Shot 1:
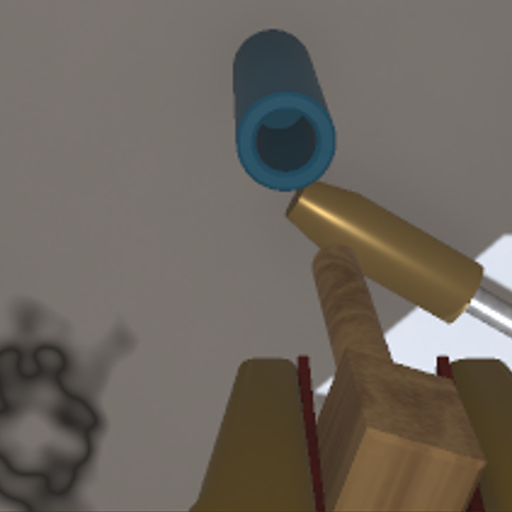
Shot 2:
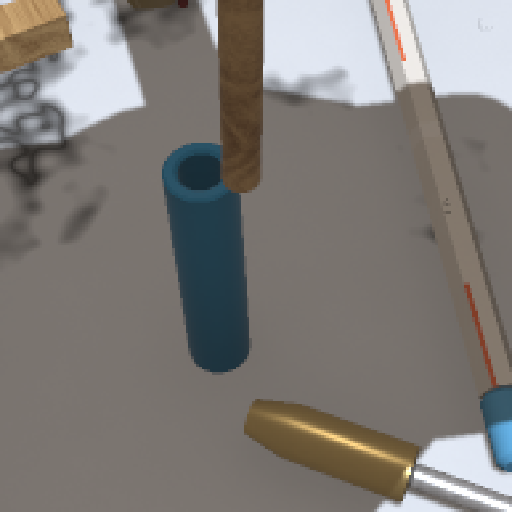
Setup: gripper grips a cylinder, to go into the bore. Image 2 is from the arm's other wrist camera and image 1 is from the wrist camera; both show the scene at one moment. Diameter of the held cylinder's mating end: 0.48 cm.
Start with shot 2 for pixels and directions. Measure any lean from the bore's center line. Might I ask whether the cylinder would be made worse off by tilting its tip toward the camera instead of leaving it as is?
No
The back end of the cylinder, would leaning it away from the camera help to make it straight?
Yes
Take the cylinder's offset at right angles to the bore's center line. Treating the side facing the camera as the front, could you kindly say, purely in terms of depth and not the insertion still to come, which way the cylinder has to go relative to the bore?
Toward the back
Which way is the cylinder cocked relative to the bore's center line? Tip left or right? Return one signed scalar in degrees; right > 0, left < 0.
-2
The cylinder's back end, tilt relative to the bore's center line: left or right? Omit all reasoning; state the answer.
right
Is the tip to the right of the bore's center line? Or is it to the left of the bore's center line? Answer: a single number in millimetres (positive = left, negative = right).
-5.2
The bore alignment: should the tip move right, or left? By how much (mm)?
left, 5.2 mm
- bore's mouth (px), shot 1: (286,142)
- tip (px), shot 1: (335,266)
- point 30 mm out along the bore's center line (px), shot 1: (299,210)
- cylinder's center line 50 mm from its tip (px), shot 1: (399,483)
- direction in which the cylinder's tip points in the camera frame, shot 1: [-0.01, -0.40, 0.92]
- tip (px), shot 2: (241,176)
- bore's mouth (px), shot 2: (200,169)
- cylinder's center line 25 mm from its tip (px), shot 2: (240,38)
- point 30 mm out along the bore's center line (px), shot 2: (182,6)
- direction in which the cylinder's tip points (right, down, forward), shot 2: [0.01, 0.53, 0.85]
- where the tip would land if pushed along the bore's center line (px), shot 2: (244,227)
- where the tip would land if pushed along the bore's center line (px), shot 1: (328,239)
